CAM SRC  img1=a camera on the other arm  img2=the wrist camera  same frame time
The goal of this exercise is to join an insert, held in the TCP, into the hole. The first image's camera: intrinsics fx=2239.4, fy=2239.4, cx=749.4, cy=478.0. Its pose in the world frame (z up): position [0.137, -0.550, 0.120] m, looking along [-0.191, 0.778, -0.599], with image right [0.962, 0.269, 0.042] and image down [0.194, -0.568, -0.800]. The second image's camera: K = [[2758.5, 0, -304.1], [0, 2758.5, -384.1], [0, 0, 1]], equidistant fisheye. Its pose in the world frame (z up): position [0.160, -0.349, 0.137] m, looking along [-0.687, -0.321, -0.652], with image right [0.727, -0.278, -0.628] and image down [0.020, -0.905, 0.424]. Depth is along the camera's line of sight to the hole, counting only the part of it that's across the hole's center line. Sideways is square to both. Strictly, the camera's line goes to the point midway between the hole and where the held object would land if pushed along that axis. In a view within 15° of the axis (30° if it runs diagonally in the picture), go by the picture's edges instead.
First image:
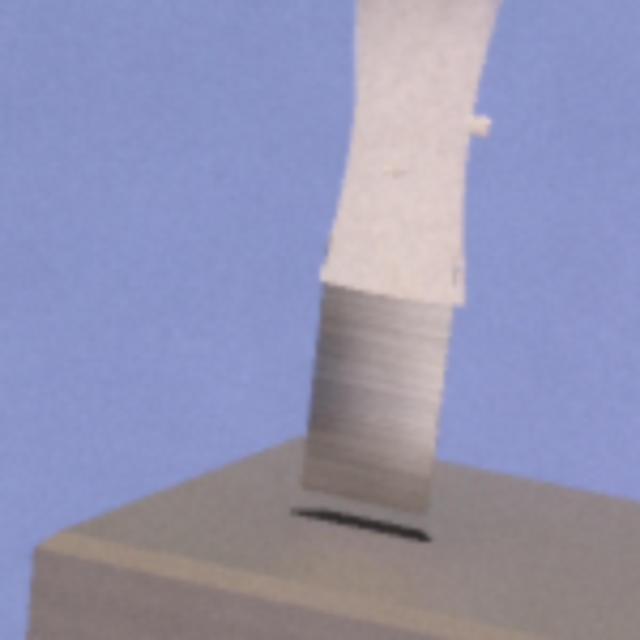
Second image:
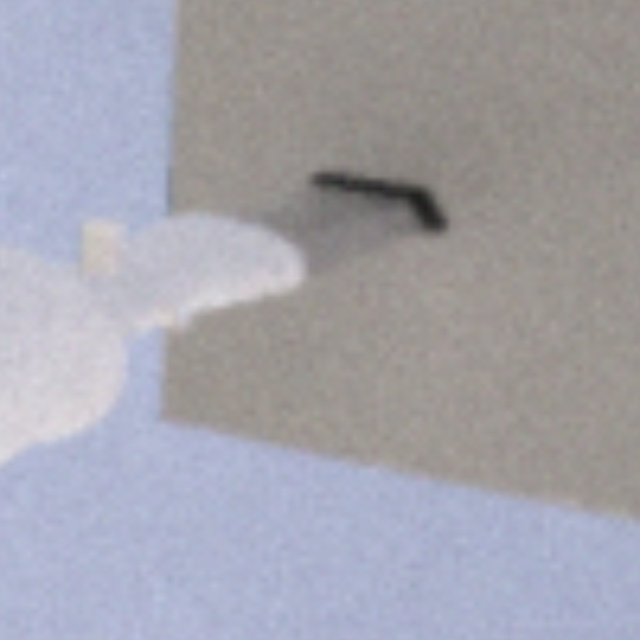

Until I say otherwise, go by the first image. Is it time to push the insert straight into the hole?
Yes. It's lined up and straight, so guide it straight in.
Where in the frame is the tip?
(367, 500)
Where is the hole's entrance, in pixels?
(364, 523)
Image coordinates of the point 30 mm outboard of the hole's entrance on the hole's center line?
(416, 81)
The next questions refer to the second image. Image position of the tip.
(357, 206)
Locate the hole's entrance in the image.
(371, 201)
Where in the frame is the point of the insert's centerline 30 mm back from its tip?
(53, 314)
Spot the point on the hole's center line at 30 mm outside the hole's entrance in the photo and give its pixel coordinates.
(72, 308)
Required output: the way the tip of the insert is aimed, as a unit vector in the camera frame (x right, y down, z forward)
[0.69, -0.01, 0.73]
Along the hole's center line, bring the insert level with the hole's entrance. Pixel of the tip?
(371, 201)
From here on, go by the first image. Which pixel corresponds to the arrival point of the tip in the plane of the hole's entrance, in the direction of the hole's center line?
(364, 523)
